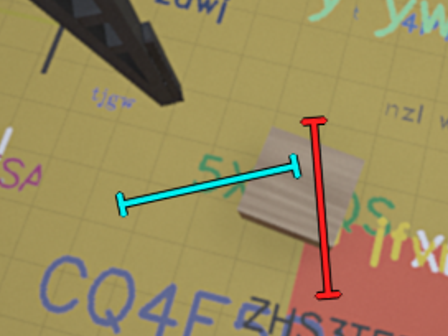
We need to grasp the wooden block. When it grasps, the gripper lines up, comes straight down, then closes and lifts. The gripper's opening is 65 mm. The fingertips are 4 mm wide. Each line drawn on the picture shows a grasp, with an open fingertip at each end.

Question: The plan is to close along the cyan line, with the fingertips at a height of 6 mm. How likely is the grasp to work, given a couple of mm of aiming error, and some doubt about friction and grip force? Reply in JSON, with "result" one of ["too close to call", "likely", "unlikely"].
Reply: {"result": "unlikely"}
